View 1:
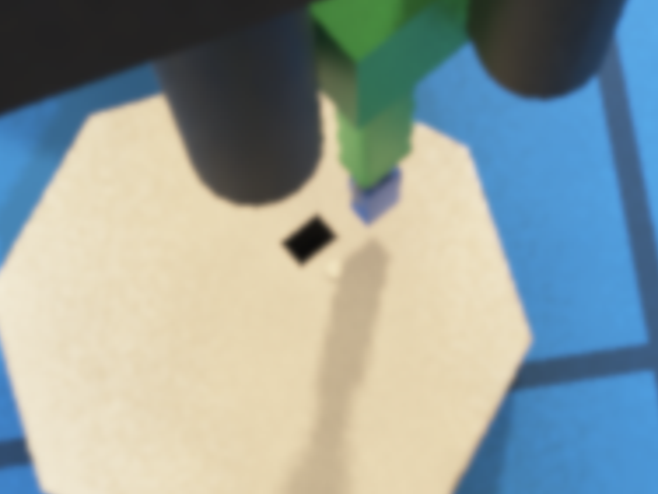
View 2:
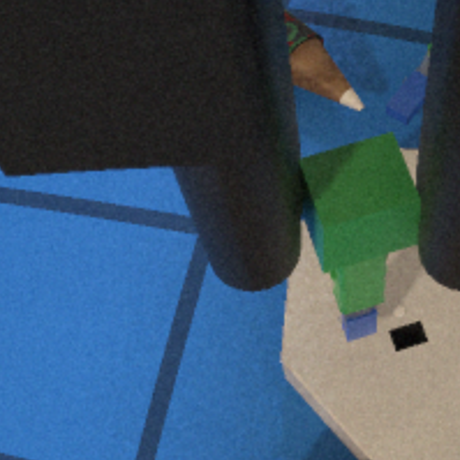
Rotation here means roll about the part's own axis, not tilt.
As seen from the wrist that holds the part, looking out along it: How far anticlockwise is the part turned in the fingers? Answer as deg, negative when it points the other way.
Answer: 19
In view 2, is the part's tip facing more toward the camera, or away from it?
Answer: away
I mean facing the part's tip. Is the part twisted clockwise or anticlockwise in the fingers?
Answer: clockwise
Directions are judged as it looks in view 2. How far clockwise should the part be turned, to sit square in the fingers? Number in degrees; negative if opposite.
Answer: 19
